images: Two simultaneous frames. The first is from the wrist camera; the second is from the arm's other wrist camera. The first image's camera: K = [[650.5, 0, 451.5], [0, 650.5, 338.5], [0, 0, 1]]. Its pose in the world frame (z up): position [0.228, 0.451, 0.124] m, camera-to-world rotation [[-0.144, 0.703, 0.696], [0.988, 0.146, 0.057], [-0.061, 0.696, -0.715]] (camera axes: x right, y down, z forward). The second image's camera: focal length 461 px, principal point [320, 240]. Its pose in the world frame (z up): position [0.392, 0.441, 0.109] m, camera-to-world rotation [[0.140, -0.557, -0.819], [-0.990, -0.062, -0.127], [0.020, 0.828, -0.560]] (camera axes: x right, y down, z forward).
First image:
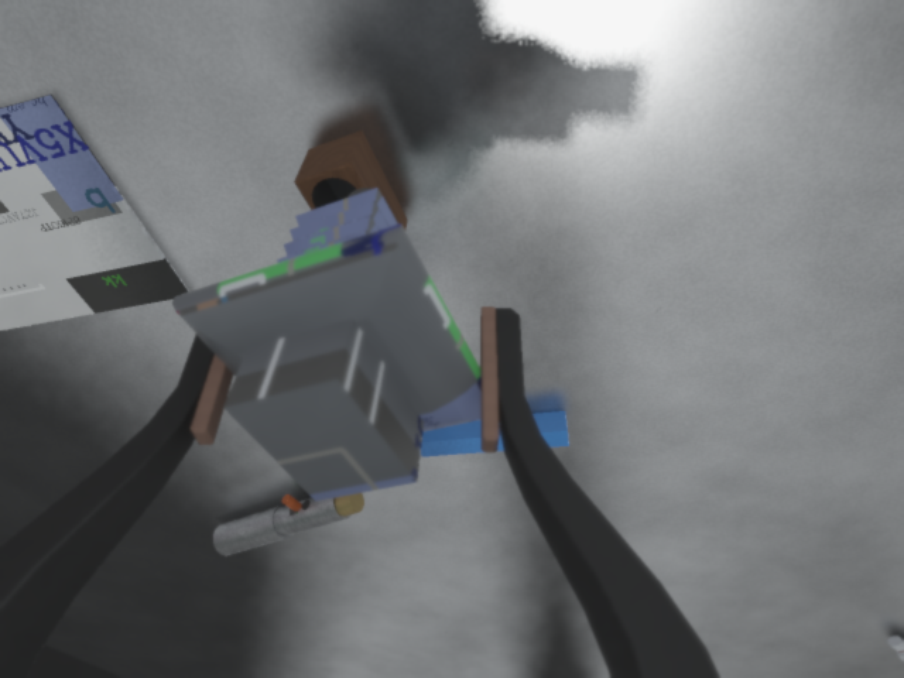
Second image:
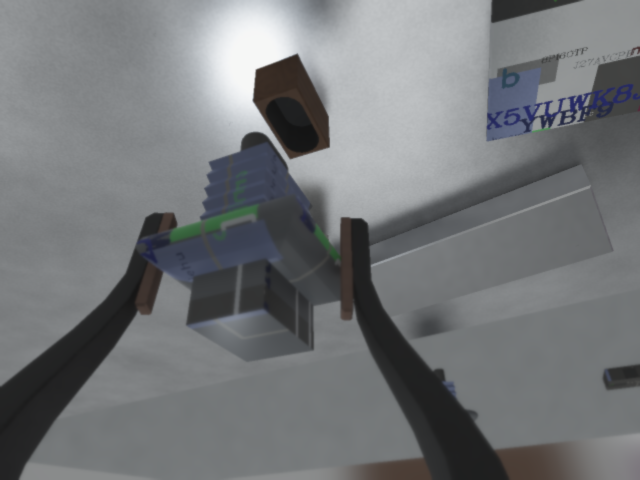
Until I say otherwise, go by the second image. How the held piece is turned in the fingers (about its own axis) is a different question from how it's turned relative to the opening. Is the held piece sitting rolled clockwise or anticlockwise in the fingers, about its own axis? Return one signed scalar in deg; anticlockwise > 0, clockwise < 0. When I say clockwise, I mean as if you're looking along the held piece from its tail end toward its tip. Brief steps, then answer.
Across its tip, its midline runs from [254, 158] to [277, 150]
Square in the fingers, that would run from [252, 154] to [279, 154]
So it's rolled about 24° anticlockwise
Final answer: +24
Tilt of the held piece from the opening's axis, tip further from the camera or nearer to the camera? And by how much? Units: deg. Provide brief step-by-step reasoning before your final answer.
Tip at [265, 154]
50 mm back along its center line: [254, 328]
If it were straight, that would be at [254, 328]
The difference has a component of 0.0 px nearer to the camera
At about 1.93 px/mm, that's 0.0 / 1.93 = 0.0 mm
Its tail end leans asin(0.0 / 50) = 0° that way
Final answer: 0°
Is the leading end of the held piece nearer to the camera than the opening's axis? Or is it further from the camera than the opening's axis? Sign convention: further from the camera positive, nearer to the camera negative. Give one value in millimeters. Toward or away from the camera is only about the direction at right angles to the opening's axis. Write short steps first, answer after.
The second image: tip at [265, 154], opening at [293, 126]
The first image: tip at [379, 225], opening at [349, 221]
Let g be the gap along the axis, d the offset away from the second image's camera, and s the offset to the right in the second image
s ≈ -7.1 mm
In the second image it looks 7.5 mm out along the axis: 0.67 g + 0.74 d + 0.03 s = 7.5
In the first image it looks -1.1 mm out along the axis: 0.59 g - 0.78 d + 0.2 s = -1.1
Solving: g = 6.5 mm, d = 4.5 mm
Final answer: +4.5
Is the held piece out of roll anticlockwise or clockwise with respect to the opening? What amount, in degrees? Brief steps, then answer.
Across its tip, its midline runs from [254, 158] to [277, 150]
Matched to the opening, that would run from [253, 158] to [277, 150]
So it's rolled about 1° anticlockwise
Final answer: 1° anticlockwise
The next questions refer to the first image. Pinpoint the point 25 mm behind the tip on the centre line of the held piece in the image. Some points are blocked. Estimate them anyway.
[358, 312]
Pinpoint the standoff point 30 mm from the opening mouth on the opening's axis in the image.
[318, 320]
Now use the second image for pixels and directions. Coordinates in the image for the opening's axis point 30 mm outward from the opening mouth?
[291, 215]
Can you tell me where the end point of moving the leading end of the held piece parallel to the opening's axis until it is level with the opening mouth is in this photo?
[266, 137]
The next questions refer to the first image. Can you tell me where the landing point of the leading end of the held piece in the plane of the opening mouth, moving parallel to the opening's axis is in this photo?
[384, 206]
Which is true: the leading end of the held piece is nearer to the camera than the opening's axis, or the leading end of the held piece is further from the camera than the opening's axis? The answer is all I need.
nearer
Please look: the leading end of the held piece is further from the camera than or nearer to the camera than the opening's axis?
nearer
